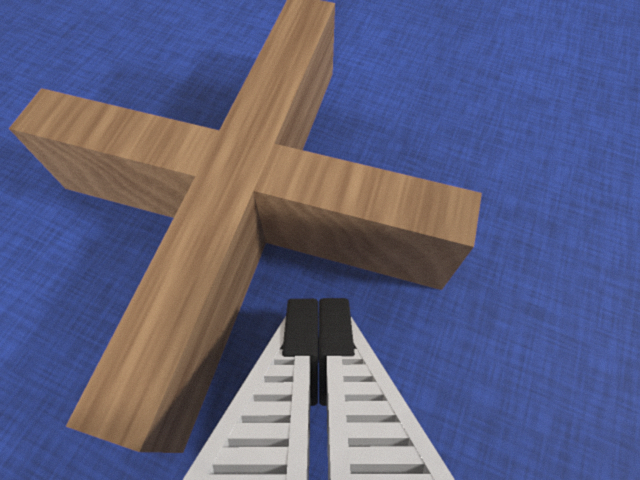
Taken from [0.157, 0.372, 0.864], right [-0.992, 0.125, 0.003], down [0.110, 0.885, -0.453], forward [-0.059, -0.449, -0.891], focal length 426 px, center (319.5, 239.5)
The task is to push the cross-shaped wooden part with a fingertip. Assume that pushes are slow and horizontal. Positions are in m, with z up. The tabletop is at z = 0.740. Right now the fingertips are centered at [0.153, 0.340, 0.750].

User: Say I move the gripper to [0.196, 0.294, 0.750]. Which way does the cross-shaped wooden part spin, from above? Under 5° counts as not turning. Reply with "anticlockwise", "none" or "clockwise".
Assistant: clockwise

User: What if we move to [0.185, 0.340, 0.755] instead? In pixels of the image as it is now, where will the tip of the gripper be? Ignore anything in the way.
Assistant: [195, 332]

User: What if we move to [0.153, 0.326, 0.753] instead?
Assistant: [312, 273]
